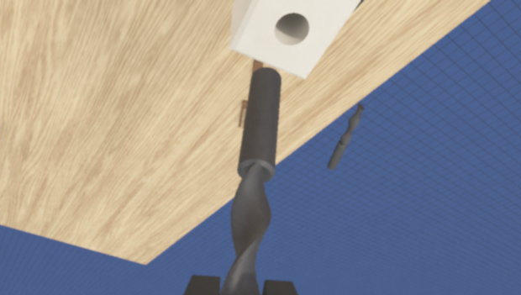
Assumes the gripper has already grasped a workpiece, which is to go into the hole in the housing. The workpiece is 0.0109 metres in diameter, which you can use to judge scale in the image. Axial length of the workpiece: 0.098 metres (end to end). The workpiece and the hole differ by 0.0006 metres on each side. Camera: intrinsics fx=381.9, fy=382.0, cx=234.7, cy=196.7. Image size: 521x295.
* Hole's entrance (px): (291, 29)
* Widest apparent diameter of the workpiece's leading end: 25 px
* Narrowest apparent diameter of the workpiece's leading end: 21 px
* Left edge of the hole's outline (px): (274, 31)
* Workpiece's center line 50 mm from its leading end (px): (253, 190)
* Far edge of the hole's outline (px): (292, 45)
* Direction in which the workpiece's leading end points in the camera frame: [0.12, -0.80, 0.59]
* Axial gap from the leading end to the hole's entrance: 11.9 mm
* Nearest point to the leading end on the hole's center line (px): (293, 49)
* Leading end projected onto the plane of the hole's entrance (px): (266, 58)
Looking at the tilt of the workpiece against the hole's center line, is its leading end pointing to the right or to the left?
Right
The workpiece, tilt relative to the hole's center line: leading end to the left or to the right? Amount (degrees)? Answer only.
Right, 5°
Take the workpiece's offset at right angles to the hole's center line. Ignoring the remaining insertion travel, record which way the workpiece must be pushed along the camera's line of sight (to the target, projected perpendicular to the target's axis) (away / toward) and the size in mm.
Toward, 10.3 mm
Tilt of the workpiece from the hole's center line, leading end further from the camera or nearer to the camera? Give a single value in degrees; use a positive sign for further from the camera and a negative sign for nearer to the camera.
1
